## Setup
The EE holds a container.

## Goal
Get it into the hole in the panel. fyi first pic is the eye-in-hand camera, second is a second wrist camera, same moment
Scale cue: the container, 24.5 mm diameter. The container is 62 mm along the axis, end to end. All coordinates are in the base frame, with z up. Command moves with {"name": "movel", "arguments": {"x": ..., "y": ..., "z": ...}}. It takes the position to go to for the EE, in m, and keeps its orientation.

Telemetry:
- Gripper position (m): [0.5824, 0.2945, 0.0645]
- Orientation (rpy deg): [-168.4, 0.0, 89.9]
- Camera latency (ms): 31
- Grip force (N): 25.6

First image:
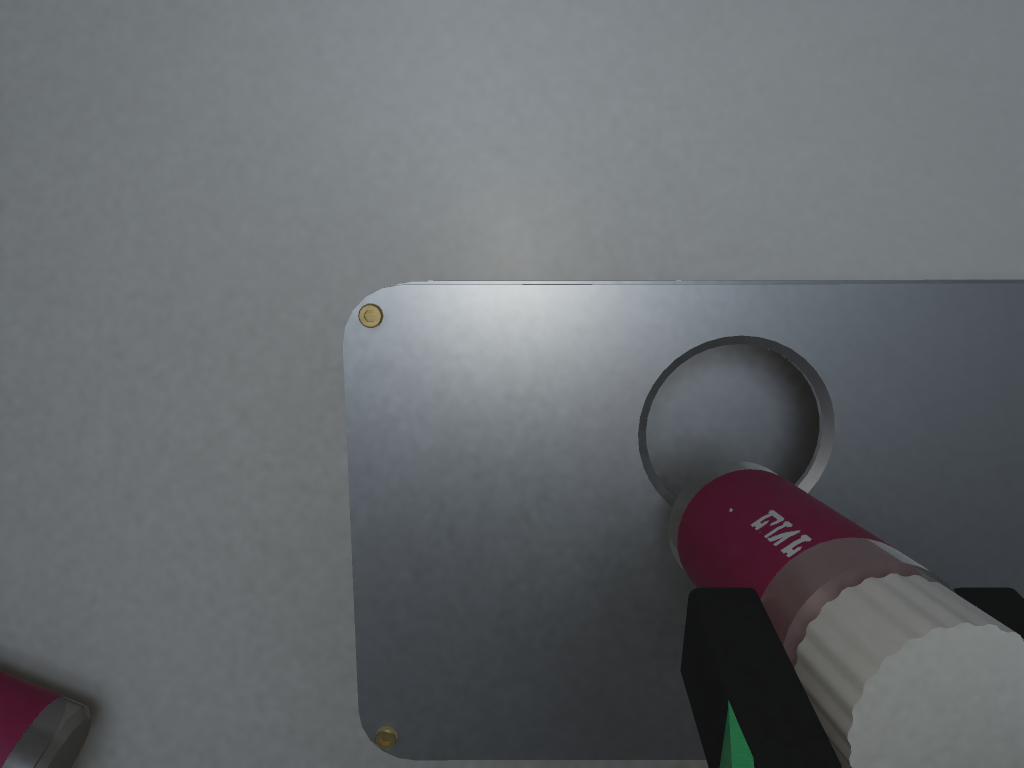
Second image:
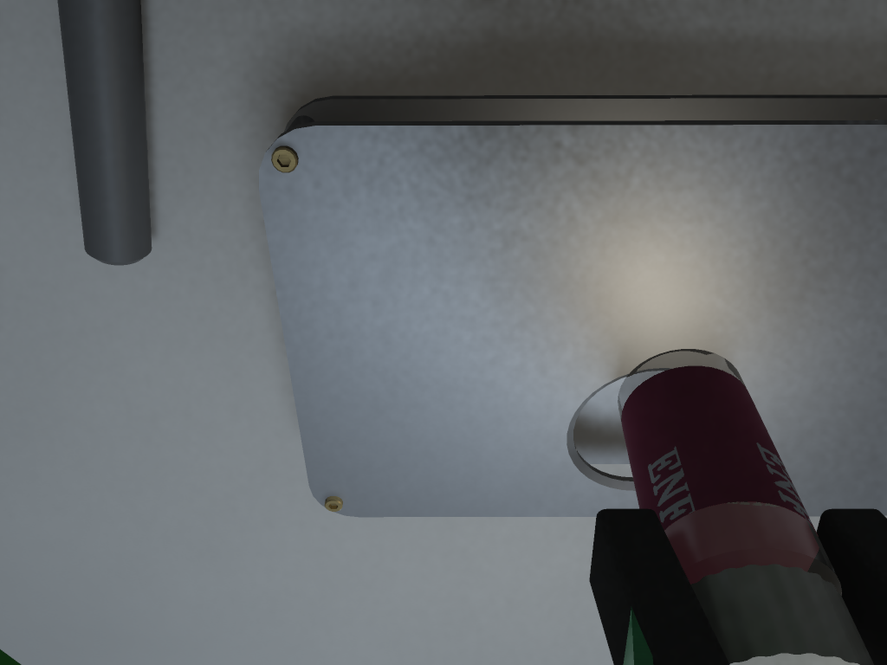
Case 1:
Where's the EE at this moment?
[0.5824, 0.2945, 0.0645]
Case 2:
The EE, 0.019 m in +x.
{"name": "movel", "arguments": {"x": 0.6014, "y": 0.2945, "z": 0.0645}}
